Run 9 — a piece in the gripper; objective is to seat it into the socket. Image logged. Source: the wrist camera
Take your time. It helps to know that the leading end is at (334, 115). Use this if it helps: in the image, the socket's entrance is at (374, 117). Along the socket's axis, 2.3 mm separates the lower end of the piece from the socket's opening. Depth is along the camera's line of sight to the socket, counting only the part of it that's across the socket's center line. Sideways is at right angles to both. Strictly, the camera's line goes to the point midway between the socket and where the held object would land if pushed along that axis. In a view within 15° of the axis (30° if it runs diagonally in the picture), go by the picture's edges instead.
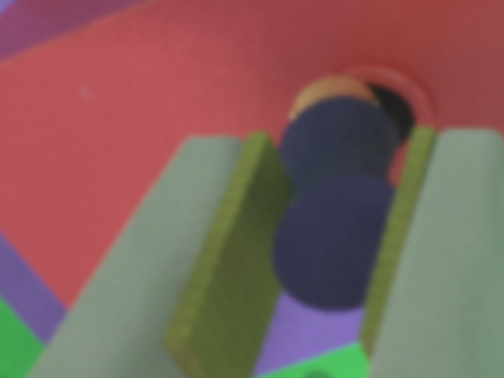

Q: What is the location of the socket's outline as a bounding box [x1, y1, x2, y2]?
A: [331, 82, 415, 151]
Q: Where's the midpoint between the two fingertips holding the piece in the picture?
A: (360, 171)
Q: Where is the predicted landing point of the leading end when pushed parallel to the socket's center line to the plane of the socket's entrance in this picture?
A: (341, 103)
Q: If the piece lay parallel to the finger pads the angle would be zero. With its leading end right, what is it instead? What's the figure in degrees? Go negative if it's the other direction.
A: -22
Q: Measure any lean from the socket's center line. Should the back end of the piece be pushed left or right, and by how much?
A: Left, 11°
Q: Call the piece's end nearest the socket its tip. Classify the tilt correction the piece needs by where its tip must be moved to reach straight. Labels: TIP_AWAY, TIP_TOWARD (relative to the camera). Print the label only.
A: TIP_TOWARD
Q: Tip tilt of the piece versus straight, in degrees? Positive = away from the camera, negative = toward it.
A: +27°
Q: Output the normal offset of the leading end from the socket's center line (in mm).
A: 4.0
